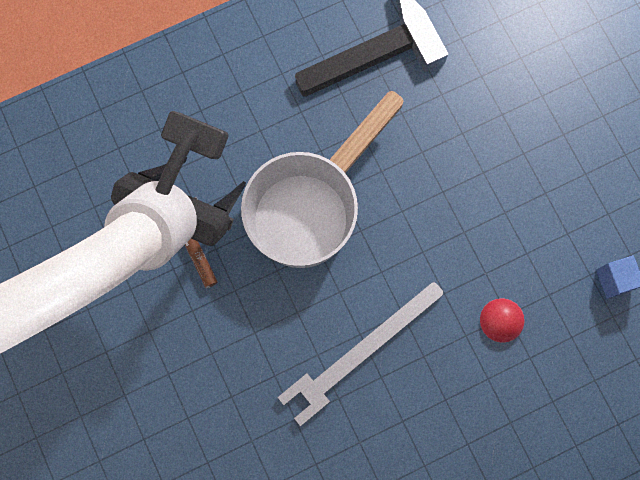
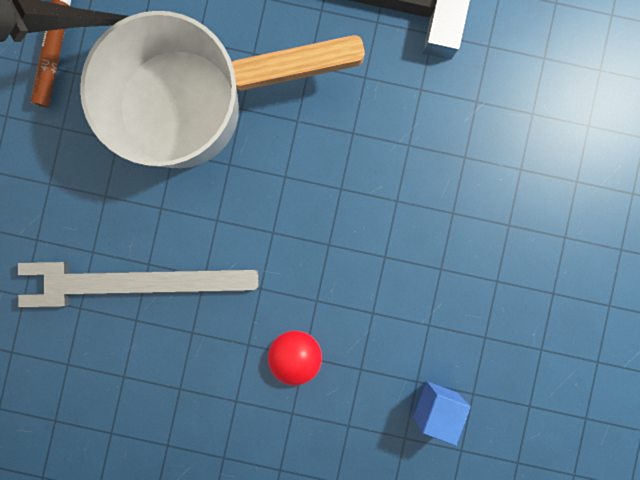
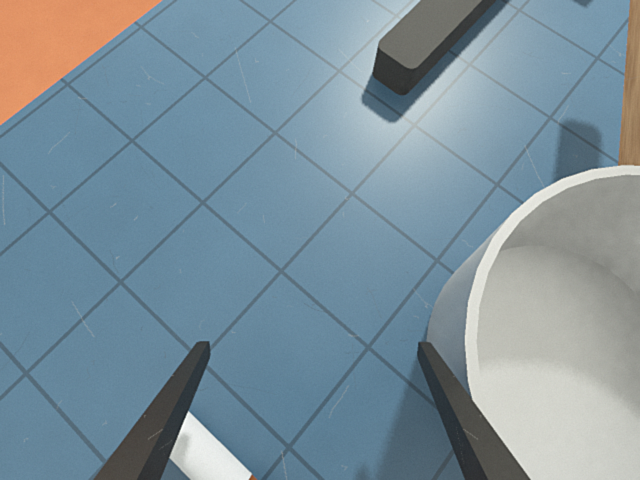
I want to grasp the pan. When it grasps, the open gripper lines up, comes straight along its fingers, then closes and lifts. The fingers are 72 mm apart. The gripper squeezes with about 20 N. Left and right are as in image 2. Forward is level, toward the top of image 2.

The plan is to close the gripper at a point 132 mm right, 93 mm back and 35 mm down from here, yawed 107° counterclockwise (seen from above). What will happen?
A finger hits the pan on the way in.
